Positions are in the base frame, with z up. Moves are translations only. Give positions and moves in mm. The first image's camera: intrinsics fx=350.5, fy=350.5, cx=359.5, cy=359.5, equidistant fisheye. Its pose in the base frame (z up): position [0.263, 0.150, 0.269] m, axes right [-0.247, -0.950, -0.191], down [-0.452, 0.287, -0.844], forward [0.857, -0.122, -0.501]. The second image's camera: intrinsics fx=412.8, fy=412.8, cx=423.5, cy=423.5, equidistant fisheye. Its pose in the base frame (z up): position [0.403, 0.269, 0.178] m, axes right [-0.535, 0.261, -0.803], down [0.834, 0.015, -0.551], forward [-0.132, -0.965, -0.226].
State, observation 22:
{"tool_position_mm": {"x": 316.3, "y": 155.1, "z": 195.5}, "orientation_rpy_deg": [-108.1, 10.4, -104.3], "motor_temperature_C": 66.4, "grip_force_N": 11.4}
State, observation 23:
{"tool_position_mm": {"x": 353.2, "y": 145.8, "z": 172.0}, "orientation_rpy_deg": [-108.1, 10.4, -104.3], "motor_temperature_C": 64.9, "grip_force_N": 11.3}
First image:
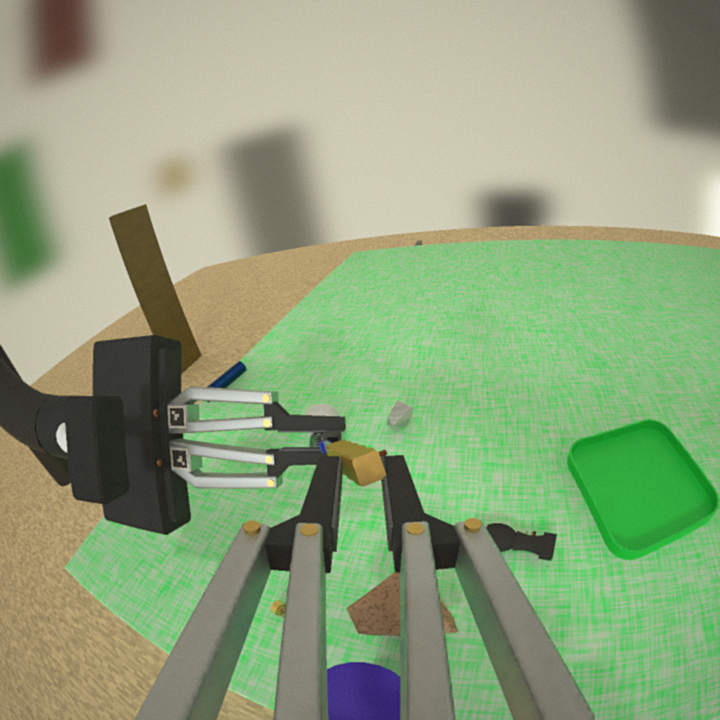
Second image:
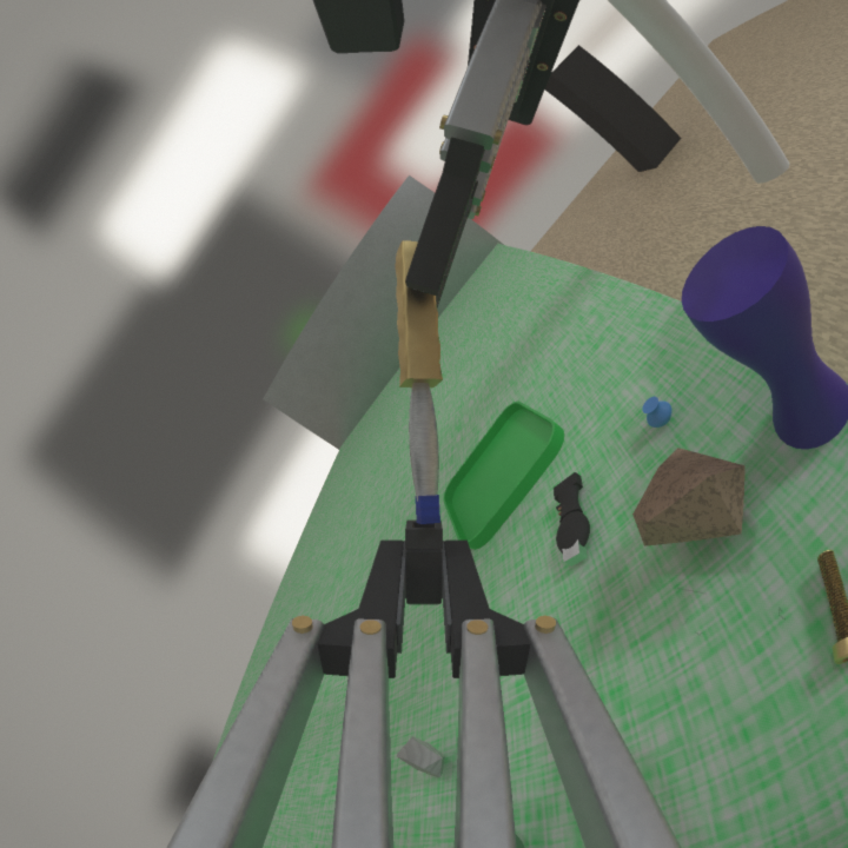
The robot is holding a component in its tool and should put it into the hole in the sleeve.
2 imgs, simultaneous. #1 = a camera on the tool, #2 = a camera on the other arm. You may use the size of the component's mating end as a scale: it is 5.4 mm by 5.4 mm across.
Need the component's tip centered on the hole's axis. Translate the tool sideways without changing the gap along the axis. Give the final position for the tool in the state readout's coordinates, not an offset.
{"x": 353.1, "y": 140.6, "z": 171.9}

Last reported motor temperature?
64.9 C

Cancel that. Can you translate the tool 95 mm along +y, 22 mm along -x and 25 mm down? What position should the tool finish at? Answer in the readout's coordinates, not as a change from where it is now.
{"x": 331.2, "y": 240.8, "z": 147.0}
